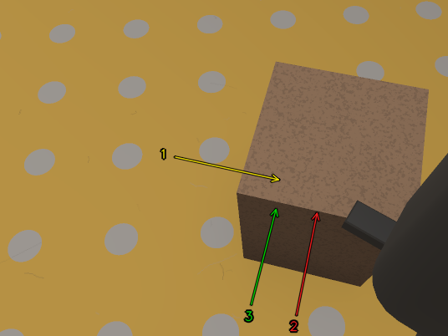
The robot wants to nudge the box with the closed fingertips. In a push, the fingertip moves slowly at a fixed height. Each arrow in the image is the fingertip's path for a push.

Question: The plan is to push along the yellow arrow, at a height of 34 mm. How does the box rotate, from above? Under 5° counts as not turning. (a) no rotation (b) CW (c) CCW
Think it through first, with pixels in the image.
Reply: The push goes from [175, 157] to [278, 179].
In the image, it goes mostly right.
The center of mass is at [322, 186]. Projected to the push's height, it's at [320, 191].
The push's line passes through the center of mass.
Pushing right, through the center of mass, slides it with almost no turn.
Answer: a
